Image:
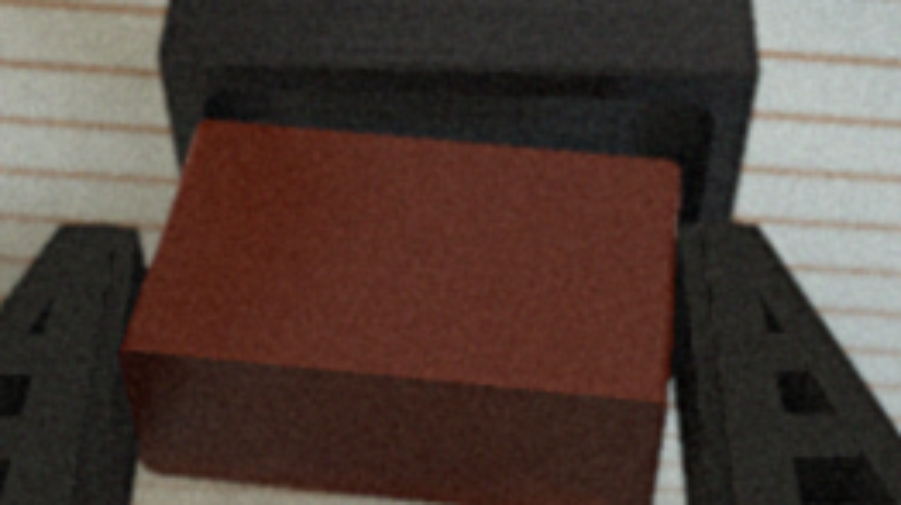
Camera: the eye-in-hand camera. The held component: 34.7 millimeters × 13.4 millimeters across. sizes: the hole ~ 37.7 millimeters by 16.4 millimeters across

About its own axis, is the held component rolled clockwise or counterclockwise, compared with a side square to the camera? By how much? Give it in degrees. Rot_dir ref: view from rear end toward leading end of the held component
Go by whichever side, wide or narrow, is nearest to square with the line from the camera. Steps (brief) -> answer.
Across its leading end, its midline runs from [205, 186] to [672, 228]
Square to the camera, that would run from [203, 163] to [667, 251]
So it's rolled about 8° counterclockwise
Answer: 8° counterclockwise

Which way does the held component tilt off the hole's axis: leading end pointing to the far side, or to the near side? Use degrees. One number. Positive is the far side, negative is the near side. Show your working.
Leading end at [436, 207]
20 mm back along its center line: [396, 420]
If it were straight, that would be at [422, 431]
The difference has a component of 8.4 px to the near side
At about 8.68 px/mm, that's 8.4 / 8.68 = 1.0 mm
Its rear end leans asin(1.0 / 20) = 3° that way, so its leading end points to the far side
Answer: 3

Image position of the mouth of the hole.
[457, 172]

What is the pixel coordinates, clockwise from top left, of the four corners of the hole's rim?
[197, 87], [718, 102], [694, 250], [222, 236]

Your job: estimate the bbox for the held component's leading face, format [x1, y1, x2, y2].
[195, 118, 681, 290]

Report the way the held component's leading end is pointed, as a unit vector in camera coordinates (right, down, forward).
[0.12, -0.72, 0.68]

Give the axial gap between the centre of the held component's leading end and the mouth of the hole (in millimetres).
4.8

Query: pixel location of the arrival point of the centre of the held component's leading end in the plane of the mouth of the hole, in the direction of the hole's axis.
[439, 160]
